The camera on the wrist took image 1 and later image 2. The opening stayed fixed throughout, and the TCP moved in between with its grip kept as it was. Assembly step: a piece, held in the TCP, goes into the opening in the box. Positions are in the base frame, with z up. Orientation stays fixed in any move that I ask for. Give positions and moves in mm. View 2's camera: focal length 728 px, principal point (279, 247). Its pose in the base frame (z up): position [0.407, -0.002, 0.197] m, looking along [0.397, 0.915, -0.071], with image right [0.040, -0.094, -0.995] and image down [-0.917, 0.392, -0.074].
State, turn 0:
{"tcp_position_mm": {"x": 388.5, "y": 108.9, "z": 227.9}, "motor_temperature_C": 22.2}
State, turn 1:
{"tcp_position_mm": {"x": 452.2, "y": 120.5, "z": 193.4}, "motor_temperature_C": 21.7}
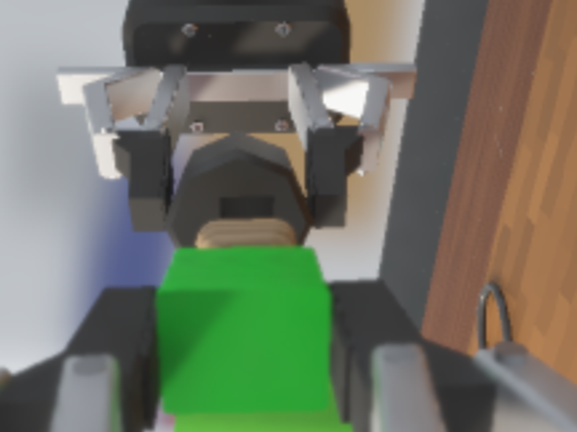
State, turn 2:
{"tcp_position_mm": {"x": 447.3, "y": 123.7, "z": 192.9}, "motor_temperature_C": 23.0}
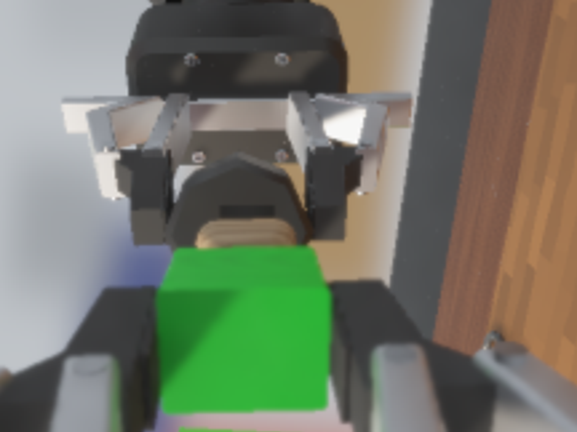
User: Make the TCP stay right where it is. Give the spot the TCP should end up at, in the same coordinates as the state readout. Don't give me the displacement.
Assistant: {"x": 447.3, "y": 123.7, "z": 192.9}
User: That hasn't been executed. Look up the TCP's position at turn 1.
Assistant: {"x": 452.2, "y": 120.5, "z": 193.4}
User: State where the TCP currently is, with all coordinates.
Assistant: {"x": 447.3, "y": 123.7, "z": 192.9}
